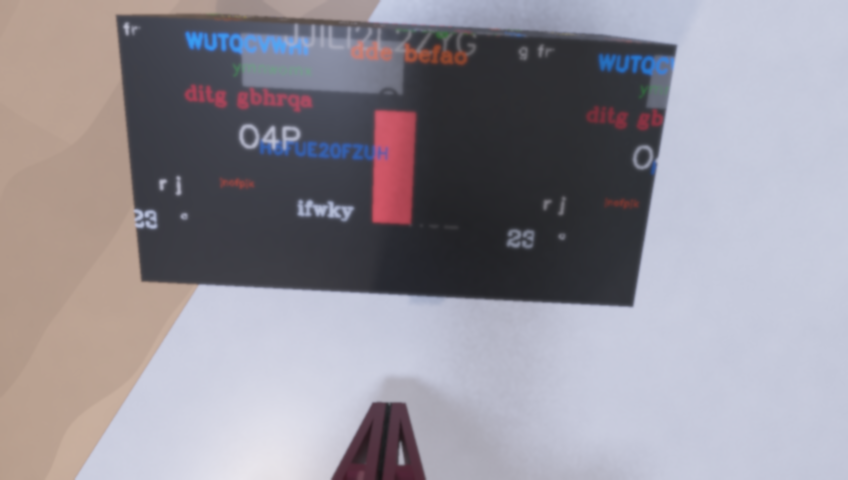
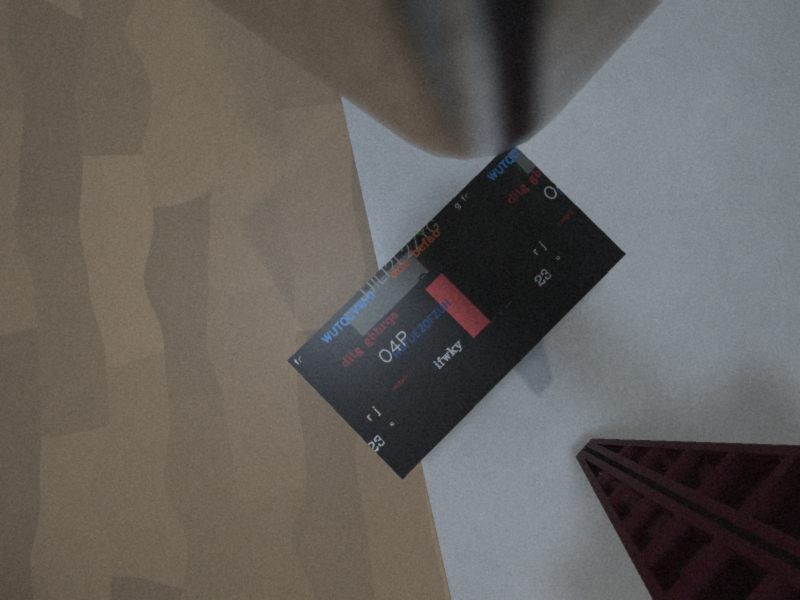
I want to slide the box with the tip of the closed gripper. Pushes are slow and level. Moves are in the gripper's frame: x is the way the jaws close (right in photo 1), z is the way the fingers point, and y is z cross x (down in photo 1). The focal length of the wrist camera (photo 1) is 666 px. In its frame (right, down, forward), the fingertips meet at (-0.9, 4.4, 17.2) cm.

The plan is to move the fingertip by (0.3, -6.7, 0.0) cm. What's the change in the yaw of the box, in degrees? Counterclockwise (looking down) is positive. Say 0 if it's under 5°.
0

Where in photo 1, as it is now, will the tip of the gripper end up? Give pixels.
(399, 154)

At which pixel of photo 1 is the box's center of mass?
(399, 143)
